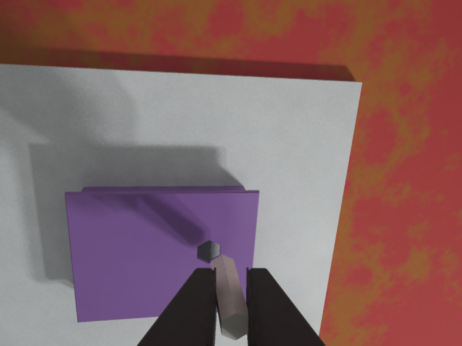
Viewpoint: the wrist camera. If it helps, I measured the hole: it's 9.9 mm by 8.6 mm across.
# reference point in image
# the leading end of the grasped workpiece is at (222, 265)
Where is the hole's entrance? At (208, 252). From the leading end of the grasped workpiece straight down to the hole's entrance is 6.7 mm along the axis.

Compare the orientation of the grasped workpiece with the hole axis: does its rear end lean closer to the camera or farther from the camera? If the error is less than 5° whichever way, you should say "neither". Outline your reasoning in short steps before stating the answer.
Tip at (222, 265)
30 mm back along its center line: (235, 326)
If it were straight, that would be at (238, 328)
The difference has a component of 1.9 px closer to the camera
At about 2.89 px/mm, that's 1.9 / 2.89 = 0.7 mm
Its rear end leans asin(0.7 / 30) = 1° that way, so its tip points farther from the camera
Final answer: neither
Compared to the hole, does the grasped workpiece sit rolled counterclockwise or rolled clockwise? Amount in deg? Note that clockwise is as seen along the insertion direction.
counterclockwise, 3°
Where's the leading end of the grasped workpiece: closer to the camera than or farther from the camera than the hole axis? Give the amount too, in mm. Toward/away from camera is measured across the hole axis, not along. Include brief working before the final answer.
Tip at (222, 265), hole at (208, 252)
Gap along the axis ≈ 6.7 mm
Pushed straight in, it lands at (219, 255)
Its miss has a component of 5.9 px farther from the camera
Scale that way ≈ 2.35 px/mm
Offset = 5.9 / 2.35 = 2.5 mm
Final answer: farther, 2.5 mm
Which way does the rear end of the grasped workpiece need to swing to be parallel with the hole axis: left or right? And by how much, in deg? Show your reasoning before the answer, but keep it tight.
Tip at (222, 265)
30 mm back along its center line: (235, 326)
If it were straight, that would be at (238, 328)
The difference has a component of 2.2 px left
At about 3.7 px/mm, that's 2.2 / 3.7 = 0.6 mm
Its rear end leans asin(0.6 / 30) = 1° that way, so its tip points right
Final answer: right, 1°
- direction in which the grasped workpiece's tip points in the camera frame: [-0.15, -0.31, 0.94]
